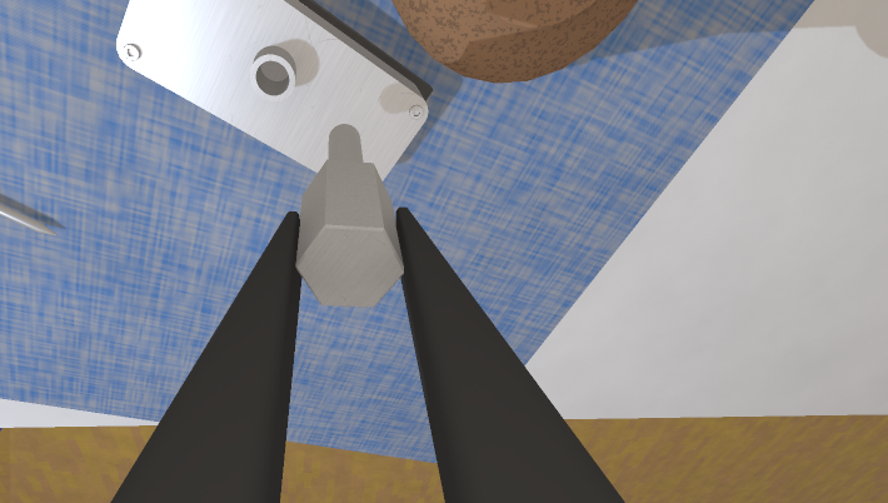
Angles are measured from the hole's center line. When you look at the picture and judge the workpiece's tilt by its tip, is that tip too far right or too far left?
The tip is too far right.
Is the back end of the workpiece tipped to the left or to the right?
left
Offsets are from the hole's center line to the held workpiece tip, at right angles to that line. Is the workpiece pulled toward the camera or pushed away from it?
pushed
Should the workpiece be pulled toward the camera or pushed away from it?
pulled
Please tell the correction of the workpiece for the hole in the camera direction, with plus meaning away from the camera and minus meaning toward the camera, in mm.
-13.6 mm
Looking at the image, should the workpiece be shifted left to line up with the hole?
Yes
